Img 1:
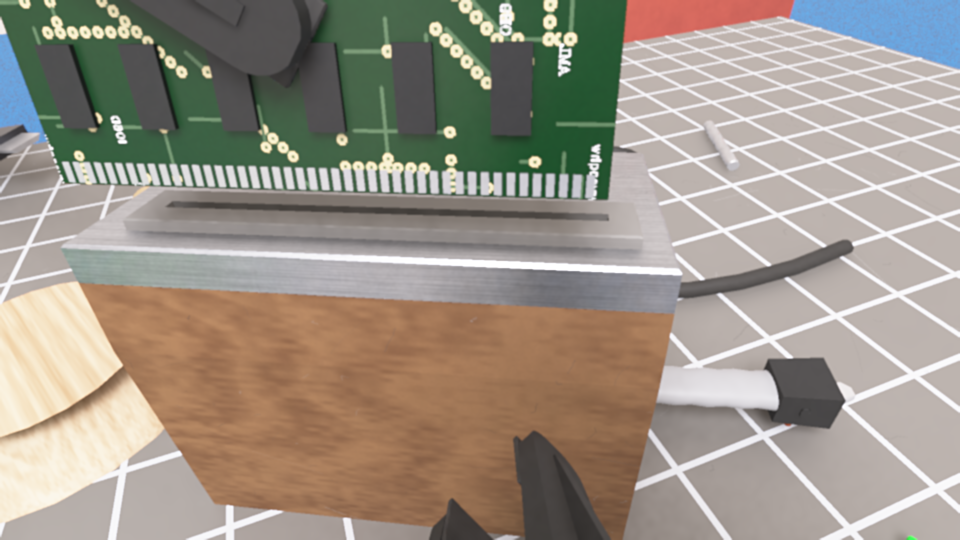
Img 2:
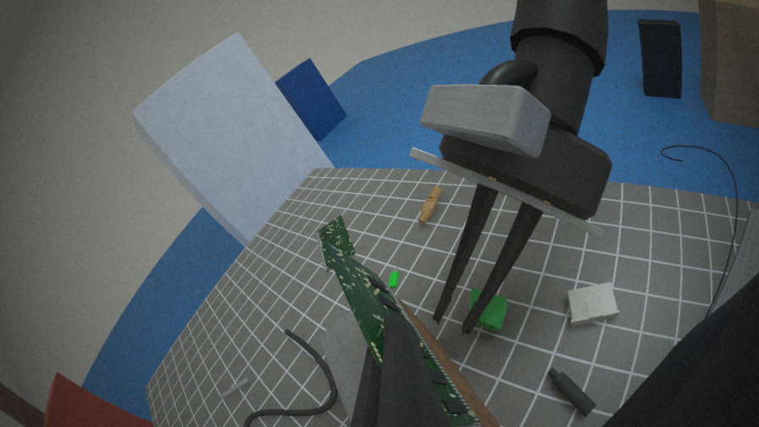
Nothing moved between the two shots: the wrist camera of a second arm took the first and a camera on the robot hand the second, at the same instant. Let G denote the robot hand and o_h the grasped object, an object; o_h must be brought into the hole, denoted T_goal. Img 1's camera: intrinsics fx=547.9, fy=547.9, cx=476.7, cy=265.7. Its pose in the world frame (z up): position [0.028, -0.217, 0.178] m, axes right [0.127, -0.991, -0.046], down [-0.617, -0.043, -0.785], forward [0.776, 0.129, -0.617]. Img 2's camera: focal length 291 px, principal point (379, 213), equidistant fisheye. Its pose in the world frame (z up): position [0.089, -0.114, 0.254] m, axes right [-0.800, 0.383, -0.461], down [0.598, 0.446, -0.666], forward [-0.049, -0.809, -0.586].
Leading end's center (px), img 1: (319, 190)
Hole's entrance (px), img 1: (376, 210)
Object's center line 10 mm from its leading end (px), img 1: (309, 129)
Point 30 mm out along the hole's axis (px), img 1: (354, 59)
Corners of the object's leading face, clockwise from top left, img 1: (75, 184), (82, 181), (592, 197), (592, 200)
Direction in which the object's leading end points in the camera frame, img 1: [0.02, 0.89, 0.46]
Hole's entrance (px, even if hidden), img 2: (402, 369)
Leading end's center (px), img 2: (423, 342)
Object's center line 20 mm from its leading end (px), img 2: (399, 331)
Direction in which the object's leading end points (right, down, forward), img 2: [0.61, 0.54, 0.58]
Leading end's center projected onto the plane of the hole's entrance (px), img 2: (435, 349)
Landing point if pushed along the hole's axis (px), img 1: (333, 261)

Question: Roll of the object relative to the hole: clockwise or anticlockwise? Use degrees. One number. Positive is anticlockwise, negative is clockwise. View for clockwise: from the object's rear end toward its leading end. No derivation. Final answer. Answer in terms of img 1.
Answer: 0

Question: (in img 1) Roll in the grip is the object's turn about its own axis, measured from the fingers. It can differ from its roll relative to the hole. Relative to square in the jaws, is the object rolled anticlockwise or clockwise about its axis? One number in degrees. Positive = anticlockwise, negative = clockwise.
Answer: 0

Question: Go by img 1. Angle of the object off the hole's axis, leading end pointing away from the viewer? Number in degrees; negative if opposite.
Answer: -5

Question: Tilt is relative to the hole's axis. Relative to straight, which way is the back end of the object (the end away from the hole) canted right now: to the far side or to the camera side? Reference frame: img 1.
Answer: Far side

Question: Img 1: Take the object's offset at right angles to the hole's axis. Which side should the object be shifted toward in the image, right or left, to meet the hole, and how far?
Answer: Right, 9.6 mm

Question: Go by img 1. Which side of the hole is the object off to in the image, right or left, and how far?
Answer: Left, 9.6 mm

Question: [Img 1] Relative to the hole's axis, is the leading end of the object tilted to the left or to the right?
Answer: Left

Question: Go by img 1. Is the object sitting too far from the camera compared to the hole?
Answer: No

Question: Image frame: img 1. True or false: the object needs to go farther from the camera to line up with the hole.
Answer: True

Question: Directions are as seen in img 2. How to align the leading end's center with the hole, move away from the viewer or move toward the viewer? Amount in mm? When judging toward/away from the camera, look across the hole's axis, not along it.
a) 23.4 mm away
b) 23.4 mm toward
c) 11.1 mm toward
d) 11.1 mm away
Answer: d

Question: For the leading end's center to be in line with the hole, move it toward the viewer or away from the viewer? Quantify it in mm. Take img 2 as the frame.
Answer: 11.1 mm away
